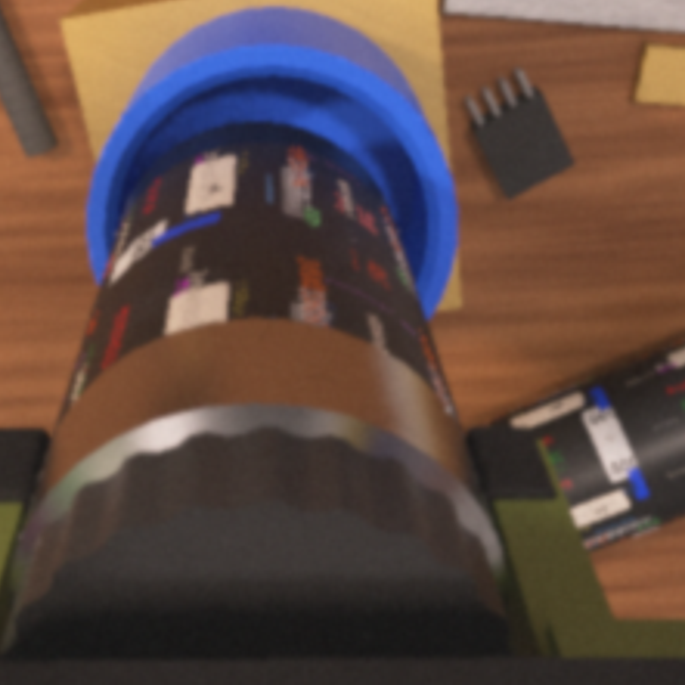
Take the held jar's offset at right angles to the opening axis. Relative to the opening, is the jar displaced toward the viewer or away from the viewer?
Away from the viewer
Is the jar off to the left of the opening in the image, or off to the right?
It's off to the left.
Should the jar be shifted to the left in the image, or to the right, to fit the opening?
It should be shifted to the right.
